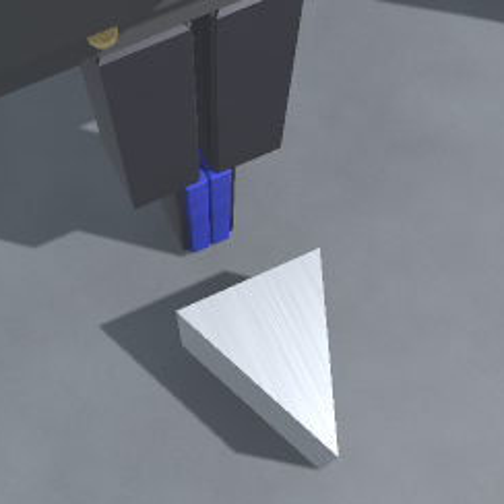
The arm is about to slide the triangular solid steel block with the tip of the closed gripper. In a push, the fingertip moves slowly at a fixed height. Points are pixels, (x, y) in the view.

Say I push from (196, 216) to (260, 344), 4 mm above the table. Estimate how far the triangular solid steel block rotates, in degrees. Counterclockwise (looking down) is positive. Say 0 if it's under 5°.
0
